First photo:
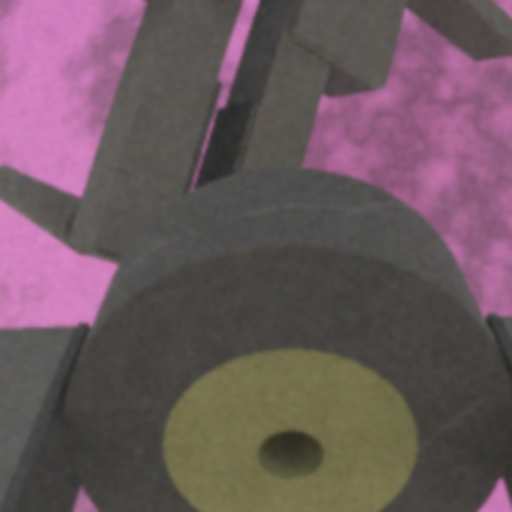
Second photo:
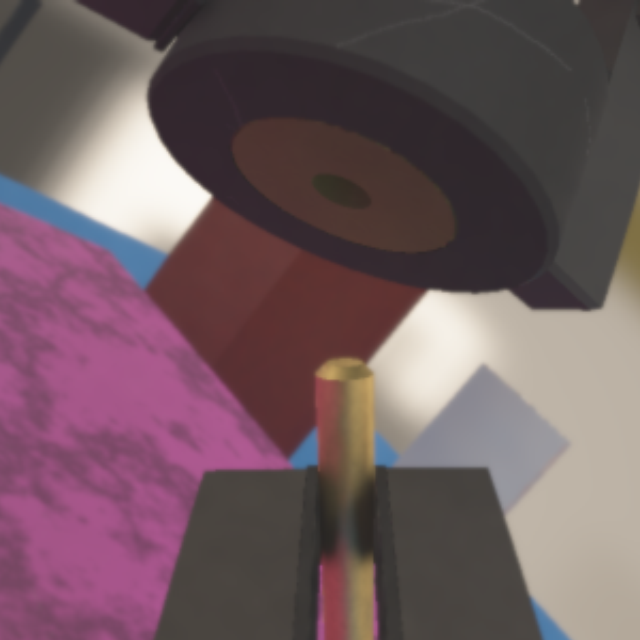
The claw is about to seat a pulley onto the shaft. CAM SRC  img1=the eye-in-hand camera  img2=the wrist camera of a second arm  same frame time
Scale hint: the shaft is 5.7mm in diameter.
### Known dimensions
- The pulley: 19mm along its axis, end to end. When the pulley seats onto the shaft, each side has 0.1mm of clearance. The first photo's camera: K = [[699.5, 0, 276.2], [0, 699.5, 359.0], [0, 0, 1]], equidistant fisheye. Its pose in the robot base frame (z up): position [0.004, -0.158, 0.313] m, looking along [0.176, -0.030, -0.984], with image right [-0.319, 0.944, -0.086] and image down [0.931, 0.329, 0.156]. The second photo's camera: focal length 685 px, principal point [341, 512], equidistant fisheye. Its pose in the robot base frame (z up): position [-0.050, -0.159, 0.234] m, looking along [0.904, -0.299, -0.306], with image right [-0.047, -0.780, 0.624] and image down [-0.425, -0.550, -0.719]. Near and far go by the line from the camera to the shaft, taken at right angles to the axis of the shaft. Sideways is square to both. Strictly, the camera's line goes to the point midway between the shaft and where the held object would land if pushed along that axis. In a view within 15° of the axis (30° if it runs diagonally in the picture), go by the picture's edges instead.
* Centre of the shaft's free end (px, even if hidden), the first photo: [217, 301]
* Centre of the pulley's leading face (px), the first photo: [288, 341]
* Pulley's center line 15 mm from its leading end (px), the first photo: [290, 430]
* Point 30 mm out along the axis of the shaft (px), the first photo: [365, 385]
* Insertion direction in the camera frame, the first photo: [-0.54, -0.33, 0.78]
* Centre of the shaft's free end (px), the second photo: [344, 362]
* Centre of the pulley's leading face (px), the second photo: [341, 191]
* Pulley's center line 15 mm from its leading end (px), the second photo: [398, 76]
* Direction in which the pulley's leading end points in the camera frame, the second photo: [-0.38, 0.93, -0.01]
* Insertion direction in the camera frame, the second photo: [0.02, 0.90, 0.43]
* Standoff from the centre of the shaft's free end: 16.5 mm
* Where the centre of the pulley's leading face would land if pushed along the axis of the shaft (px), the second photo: [344, 362]
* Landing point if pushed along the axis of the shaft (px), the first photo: [217, 301]
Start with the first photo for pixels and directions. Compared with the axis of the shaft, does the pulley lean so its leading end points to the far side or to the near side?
Far side
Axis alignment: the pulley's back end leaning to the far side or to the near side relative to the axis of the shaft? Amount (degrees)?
Near side, 21°
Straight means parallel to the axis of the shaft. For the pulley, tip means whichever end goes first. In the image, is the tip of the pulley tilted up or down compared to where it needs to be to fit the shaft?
up
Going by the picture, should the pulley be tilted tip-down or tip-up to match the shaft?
tip-down
